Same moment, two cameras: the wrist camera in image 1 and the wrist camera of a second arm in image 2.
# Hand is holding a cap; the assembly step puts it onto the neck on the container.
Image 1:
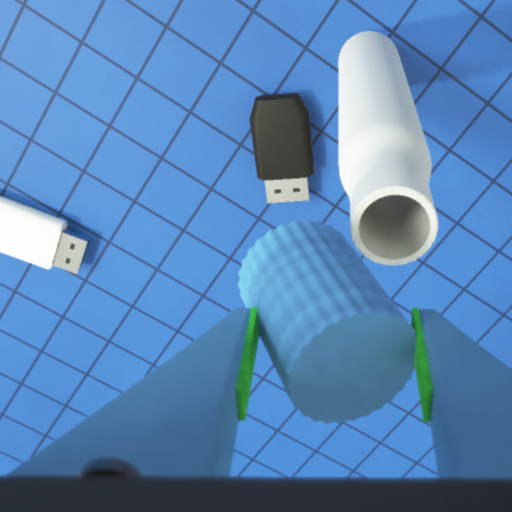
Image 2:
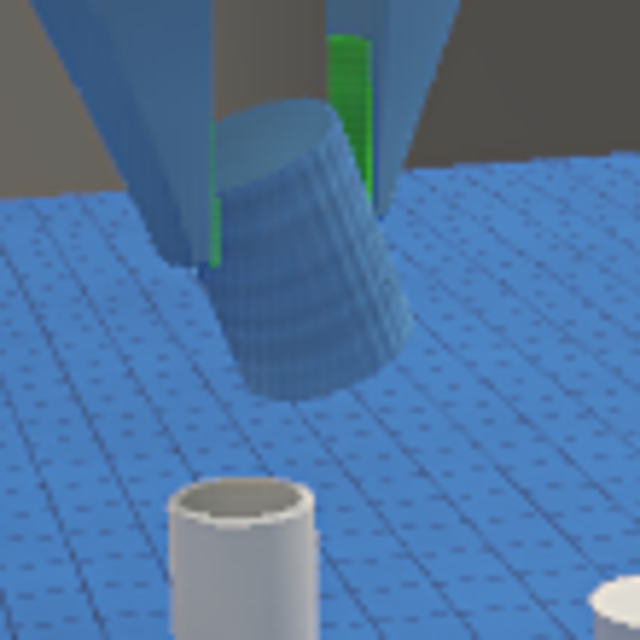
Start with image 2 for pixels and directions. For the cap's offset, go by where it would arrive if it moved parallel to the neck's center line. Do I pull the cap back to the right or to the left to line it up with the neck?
left
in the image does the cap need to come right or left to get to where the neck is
left
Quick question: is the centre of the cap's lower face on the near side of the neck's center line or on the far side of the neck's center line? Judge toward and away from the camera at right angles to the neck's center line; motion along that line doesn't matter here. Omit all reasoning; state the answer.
Far side
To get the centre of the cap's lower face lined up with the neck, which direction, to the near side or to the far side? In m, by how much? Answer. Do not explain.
Near side, 0.014 m
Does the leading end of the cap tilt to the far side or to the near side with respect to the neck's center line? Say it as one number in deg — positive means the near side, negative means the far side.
-12
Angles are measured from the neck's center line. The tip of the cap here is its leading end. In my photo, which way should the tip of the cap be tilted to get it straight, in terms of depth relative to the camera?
Toward the camera
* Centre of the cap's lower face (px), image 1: (296, 272)
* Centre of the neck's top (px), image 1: (394, 227)
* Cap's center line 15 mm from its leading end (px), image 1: (329, 327)
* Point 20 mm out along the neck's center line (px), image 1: (403, 286)
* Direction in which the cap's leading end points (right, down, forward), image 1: [-0.36, -0.53, 0.77]
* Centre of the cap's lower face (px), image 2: (328, 350)
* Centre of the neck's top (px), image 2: (240, 498)
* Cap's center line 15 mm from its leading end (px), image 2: (280, 229)
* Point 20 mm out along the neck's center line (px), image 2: (234, 308)
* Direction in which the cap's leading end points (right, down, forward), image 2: [0.35, 0.80, 0.49]
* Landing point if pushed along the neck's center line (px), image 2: (330, 455)
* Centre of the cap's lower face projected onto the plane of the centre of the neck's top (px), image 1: (299, 240)
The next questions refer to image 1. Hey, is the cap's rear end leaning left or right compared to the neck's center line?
Right
